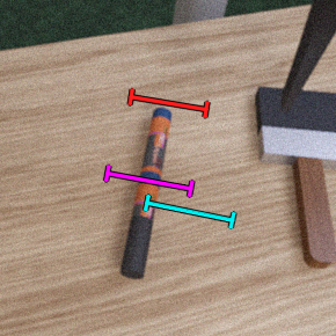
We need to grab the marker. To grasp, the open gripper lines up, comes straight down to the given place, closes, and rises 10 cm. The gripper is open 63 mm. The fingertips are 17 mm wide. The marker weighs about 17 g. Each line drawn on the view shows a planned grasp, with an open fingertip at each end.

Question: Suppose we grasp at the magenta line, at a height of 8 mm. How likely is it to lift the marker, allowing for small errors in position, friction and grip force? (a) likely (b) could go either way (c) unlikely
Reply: a
